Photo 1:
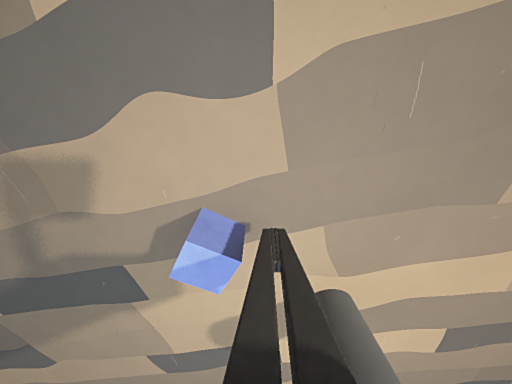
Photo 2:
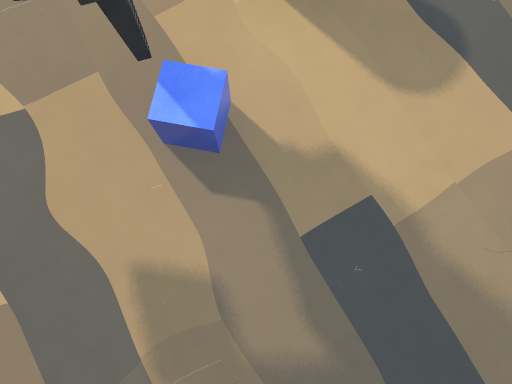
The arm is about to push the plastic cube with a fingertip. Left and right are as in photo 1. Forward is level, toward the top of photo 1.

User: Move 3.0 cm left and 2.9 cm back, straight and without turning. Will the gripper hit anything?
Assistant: Yes.

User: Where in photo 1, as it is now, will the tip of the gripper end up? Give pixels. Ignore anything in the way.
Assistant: [233, 260]
